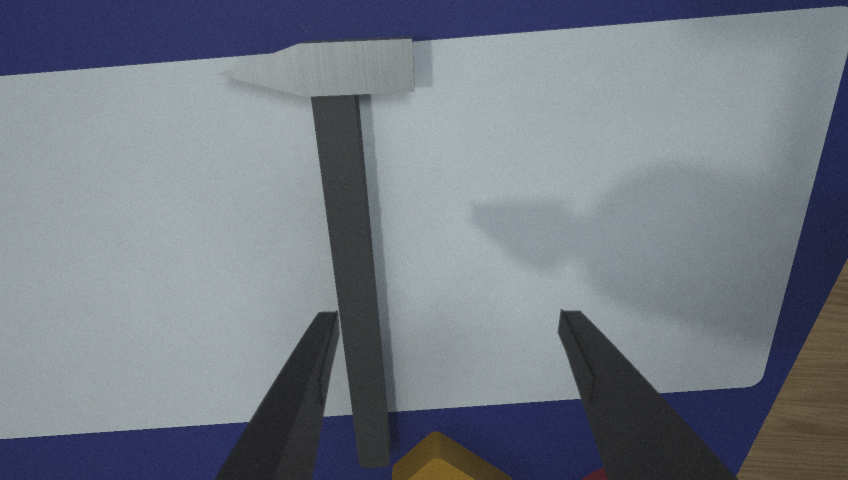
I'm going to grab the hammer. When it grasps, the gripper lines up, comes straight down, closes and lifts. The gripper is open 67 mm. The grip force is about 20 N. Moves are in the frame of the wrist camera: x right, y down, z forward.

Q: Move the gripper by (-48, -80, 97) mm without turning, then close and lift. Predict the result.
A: It's held firmly, and lifts cleanly.

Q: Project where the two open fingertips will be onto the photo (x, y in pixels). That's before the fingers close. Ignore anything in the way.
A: (274, 127) and (409, 127)

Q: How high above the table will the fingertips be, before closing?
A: 12 mm

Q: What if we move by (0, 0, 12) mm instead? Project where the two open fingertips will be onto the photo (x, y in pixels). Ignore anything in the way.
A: (346, 316) and (550, 315)

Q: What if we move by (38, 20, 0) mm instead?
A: (465, 389) and (684, 388)

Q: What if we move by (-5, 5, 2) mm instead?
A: (322, 336) and (539, 335)

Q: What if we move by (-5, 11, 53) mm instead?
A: (349, 327) and (513, 326)

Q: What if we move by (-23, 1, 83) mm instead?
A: (319, 295) and (463, 294)

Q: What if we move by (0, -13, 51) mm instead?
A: (360, 269) and (525, 268)

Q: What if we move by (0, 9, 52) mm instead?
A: (360, 323) and (525, 322)
